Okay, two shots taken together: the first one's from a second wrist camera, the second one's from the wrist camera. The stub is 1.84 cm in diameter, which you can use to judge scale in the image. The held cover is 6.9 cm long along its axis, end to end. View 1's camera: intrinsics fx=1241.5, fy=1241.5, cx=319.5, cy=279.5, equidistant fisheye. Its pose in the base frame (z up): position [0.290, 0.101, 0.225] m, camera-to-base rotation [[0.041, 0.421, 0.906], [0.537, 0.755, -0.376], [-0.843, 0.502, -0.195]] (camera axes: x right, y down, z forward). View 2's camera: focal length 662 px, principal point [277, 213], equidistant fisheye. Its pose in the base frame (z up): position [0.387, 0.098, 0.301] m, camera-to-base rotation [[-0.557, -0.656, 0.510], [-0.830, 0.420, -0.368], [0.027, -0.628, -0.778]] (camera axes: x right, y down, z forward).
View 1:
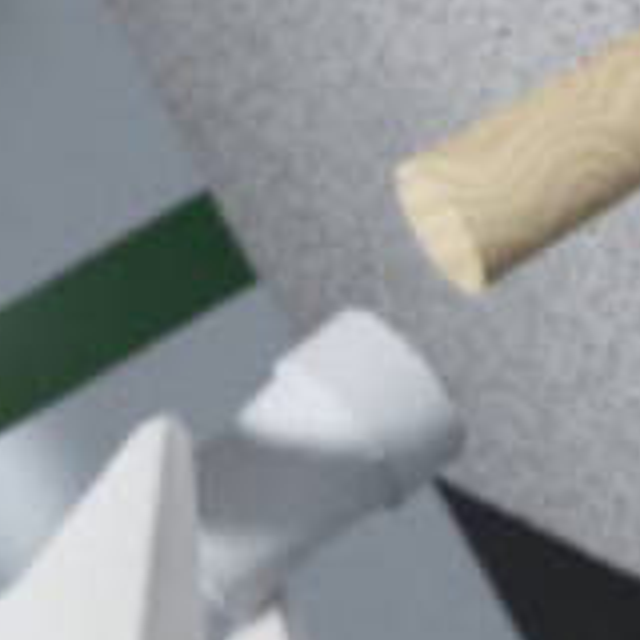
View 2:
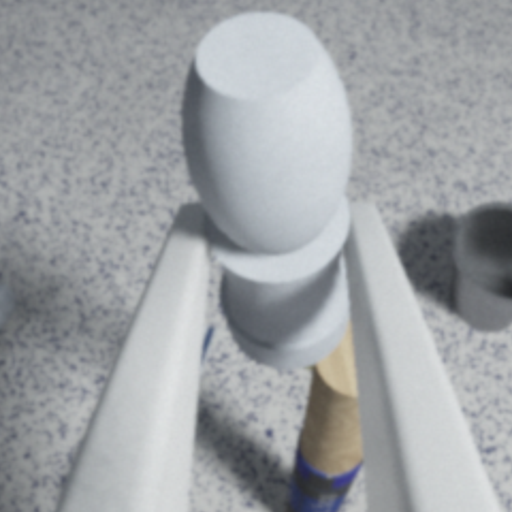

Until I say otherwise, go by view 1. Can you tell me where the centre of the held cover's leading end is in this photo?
[402, 383]
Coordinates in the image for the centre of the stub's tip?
[438, 229]
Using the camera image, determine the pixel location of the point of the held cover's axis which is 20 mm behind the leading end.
[281, 481]
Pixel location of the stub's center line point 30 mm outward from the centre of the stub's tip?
[230, 354]
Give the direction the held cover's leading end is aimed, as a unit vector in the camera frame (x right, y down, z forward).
[0.76, -0.58, 0.31]
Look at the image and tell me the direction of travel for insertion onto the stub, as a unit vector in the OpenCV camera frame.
[0.84, -0.50, 0.19]
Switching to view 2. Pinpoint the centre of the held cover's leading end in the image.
[287, 312]
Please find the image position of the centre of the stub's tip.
[359, 356]
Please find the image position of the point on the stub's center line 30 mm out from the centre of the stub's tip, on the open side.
[383, 276]
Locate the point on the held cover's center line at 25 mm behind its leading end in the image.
[280, 251]
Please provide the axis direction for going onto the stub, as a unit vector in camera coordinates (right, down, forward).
[-0.03, 0.63, 0.78]
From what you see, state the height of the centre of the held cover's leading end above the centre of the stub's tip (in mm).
12.4
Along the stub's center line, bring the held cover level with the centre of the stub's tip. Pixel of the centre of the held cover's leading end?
[285, 342]
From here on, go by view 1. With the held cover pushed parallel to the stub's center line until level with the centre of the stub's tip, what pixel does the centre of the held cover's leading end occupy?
[483, 332]
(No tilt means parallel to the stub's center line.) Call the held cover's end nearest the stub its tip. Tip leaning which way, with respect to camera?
Away from the camera.
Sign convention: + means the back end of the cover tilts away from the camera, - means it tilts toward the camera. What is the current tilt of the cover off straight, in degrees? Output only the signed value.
-6.3
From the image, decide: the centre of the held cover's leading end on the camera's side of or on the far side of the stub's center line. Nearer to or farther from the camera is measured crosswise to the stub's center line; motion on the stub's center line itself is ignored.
far side
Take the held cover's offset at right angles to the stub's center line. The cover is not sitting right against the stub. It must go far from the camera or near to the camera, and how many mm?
Near to the camera, by 7.1 mm.
